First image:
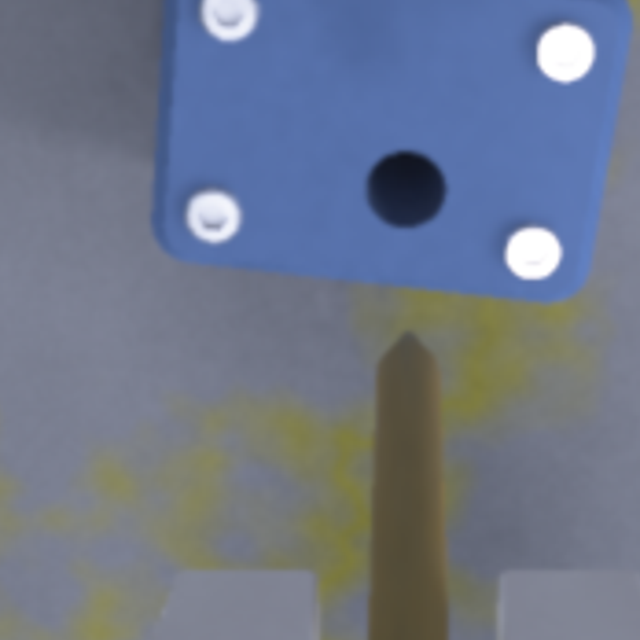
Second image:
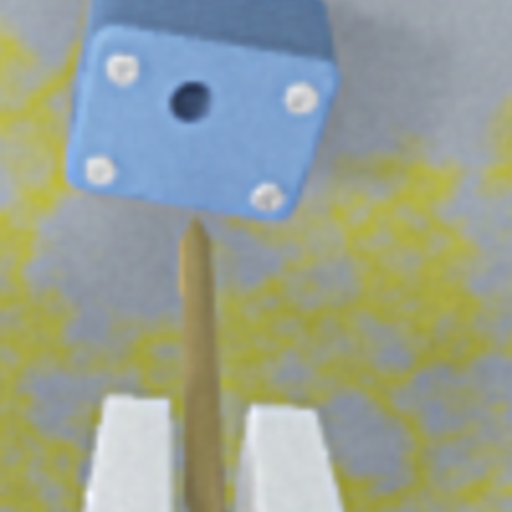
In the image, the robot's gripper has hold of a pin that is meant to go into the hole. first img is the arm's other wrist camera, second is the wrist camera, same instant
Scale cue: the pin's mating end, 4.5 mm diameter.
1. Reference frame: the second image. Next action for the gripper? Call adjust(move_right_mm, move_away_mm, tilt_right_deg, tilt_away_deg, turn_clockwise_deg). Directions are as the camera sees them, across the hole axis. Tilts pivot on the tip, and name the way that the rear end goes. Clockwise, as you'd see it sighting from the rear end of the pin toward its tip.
adjust(0.2, -0.2, 0, 0, 0)
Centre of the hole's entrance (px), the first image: (405, 190)
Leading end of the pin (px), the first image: (408, 335)
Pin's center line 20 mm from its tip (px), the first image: (408, 458)
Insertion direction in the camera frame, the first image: [0.00, -0.50, 0.87]
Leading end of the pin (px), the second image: (194, 216)
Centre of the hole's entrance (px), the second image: (191, 102)
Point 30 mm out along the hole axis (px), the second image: (196, 209)
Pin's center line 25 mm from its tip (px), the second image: (199, 328)
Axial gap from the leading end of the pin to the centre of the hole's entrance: 31.4 mm
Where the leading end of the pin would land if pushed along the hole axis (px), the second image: (190, 103)
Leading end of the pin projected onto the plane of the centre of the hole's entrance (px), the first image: (408, 187)
